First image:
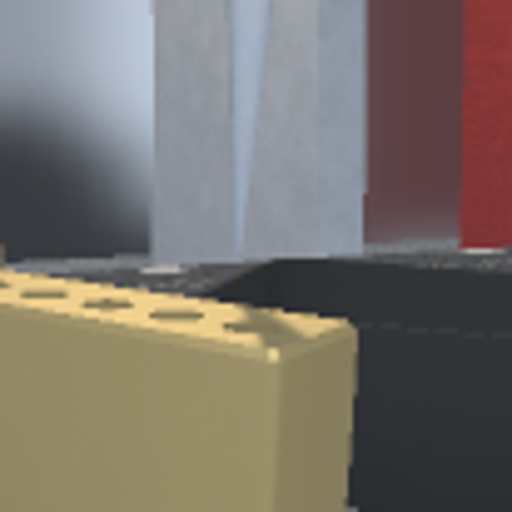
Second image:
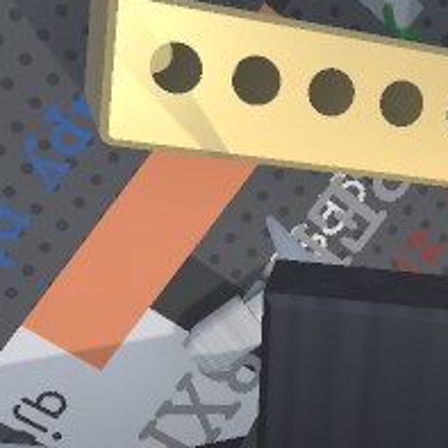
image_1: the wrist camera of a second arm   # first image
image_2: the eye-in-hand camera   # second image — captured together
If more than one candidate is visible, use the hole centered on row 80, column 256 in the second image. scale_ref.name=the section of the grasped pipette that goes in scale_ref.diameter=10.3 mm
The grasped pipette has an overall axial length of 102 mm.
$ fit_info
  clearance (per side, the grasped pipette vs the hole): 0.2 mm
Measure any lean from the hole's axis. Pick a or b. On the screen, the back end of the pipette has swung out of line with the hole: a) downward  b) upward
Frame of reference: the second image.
a
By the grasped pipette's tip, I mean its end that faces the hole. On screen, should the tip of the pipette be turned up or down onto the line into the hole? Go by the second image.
down
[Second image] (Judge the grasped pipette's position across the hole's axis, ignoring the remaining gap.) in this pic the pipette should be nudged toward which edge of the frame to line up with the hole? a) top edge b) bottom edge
a
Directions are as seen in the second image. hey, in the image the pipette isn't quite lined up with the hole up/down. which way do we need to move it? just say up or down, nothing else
up
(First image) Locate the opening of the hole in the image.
x=176, y=315
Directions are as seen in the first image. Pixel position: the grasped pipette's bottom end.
x=236, y=253
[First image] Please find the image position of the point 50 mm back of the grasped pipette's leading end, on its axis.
x=249, y=21
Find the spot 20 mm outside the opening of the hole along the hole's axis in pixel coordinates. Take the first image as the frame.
x=177, y=212
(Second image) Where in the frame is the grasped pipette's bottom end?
x=270, y=220
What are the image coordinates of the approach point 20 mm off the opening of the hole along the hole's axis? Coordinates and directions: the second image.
x=275, y=89
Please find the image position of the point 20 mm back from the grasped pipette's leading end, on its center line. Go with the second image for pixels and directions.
x=290, y=251
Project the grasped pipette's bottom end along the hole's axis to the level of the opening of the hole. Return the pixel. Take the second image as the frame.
x=262, y=212
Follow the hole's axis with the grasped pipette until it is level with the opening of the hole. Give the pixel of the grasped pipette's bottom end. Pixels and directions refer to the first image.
x=235, y=291
